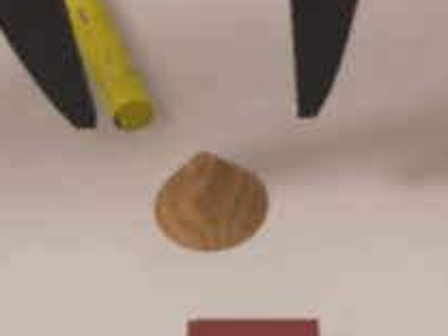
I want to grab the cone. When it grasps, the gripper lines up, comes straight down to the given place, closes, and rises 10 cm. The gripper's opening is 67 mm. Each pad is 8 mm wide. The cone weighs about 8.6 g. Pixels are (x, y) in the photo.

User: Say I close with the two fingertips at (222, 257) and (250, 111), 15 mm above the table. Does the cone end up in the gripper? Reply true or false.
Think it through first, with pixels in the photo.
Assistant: Way in: clear.
The fingers overlap it by 6 mm from their tips.
They meet a corner or a slope.
That's too steep for friction to hold.
Answer: false
